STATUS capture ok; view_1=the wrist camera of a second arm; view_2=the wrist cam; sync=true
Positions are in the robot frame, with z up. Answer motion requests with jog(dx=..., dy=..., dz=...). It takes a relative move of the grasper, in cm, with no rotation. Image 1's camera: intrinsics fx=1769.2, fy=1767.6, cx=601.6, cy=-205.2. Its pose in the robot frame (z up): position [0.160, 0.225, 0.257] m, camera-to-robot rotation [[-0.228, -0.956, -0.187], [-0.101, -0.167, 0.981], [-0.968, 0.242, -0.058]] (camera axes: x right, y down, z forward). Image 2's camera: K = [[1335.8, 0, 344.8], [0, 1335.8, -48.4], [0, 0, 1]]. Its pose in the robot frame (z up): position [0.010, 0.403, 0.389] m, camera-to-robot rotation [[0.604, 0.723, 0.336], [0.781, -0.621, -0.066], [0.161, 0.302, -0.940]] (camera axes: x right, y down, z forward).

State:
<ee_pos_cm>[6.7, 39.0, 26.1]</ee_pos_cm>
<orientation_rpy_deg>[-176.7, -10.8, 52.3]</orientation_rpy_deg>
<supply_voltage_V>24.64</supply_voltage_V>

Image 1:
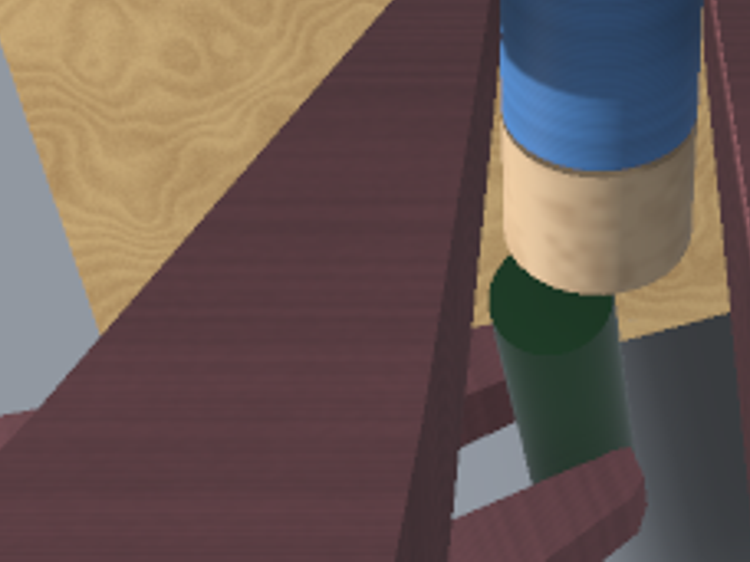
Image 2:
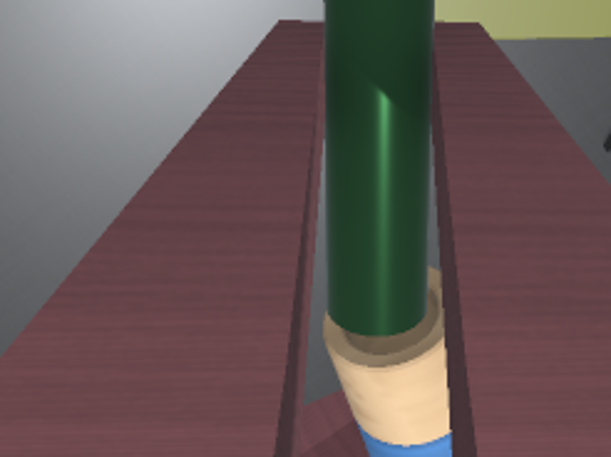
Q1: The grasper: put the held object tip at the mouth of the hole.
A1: jog(dx=0.5, dy=-0.1, dz=-0.5)

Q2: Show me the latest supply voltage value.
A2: 24.64 V
